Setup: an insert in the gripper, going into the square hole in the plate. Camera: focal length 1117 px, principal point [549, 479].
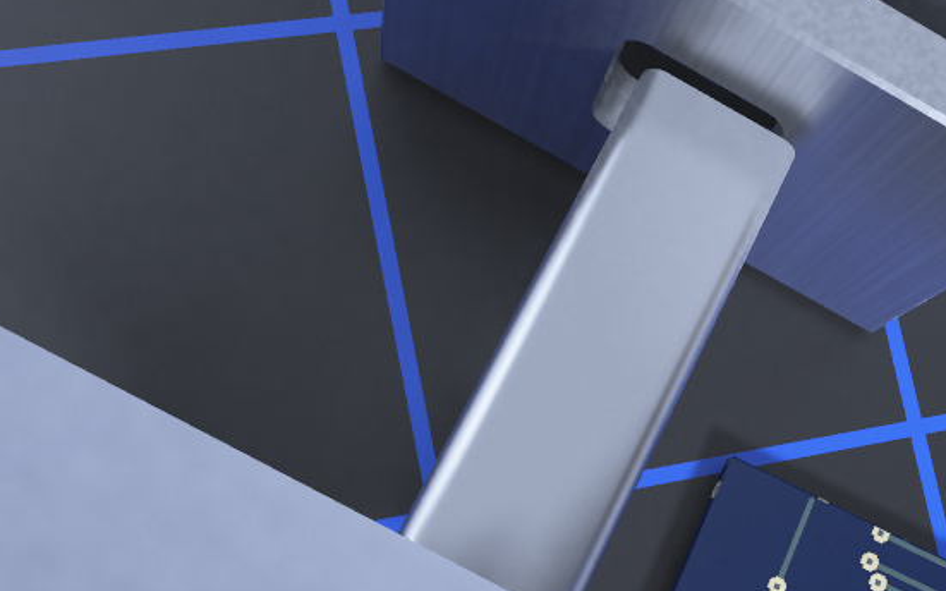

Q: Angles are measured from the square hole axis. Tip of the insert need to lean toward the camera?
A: Yes
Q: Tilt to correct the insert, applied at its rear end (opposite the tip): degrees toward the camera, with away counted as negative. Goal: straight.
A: -3°
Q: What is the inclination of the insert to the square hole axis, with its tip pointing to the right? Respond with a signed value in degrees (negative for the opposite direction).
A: 0
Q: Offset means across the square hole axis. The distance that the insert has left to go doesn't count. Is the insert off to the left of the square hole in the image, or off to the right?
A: It's off to the right.
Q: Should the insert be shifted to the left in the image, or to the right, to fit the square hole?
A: It should be shifted to the left.
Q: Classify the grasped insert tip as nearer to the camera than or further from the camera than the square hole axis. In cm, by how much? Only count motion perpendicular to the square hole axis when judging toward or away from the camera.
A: 0.1 cm nearer
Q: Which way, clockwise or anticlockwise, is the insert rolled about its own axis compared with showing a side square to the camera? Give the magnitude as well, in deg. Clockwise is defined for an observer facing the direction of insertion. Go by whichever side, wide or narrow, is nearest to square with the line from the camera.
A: 4 deg clockwise
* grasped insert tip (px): [697, 146]
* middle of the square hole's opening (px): [682, 121]
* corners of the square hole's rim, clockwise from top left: [624, 30], [792, 127], [731, 198], [587, 117]
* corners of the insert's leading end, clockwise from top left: [647, 61], [802, 149], [740, 219], [606, 144]
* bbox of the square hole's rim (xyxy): [587, 30, 792, 198]
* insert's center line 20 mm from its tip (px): [591, 356]
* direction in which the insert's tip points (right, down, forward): [0.44, -0.87, 0.23]
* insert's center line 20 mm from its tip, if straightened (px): [588, 359]
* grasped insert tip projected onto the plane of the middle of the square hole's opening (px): [707, 128]
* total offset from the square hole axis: 0.2 cm
